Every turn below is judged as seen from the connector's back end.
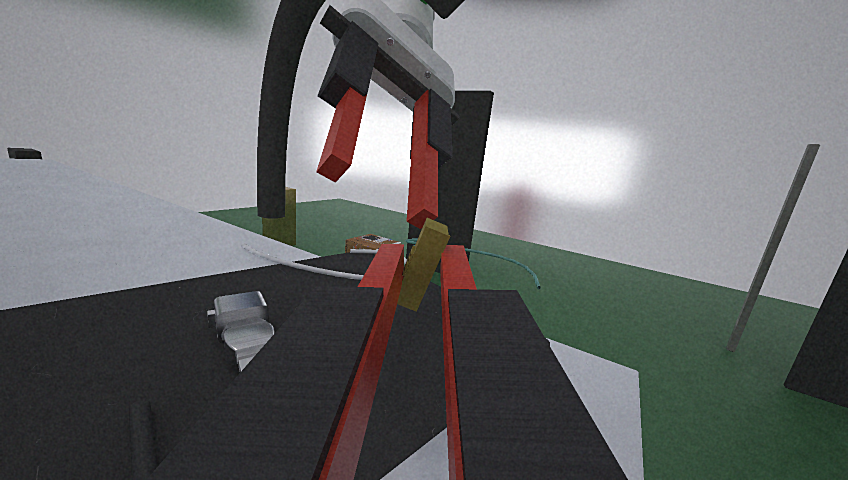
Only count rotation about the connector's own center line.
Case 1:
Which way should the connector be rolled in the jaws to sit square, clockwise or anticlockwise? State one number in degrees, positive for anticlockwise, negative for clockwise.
22
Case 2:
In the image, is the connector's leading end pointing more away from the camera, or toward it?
Away
